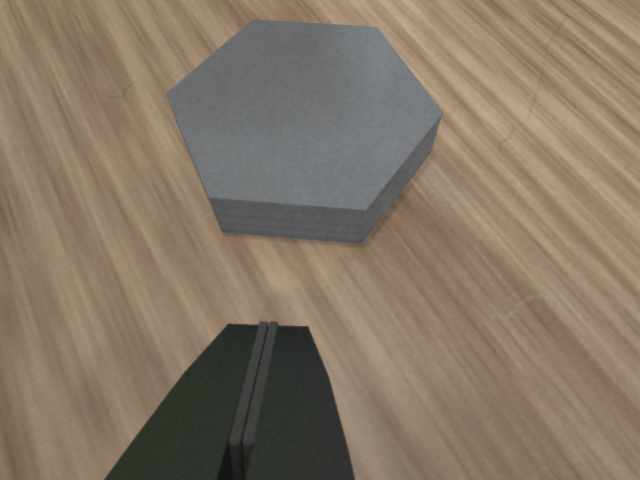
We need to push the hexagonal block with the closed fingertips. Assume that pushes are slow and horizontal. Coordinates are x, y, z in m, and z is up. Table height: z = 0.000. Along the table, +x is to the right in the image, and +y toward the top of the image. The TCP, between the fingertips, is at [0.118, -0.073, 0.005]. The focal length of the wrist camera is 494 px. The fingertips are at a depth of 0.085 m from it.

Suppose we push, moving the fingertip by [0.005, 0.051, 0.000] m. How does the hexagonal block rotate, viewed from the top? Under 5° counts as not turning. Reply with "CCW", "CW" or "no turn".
no turn

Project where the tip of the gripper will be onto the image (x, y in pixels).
[303, 121]

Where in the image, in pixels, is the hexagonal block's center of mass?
[303, 124]

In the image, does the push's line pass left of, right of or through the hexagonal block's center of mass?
Through it

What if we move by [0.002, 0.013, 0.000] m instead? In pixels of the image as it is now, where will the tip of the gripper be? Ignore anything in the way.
[285, 278]
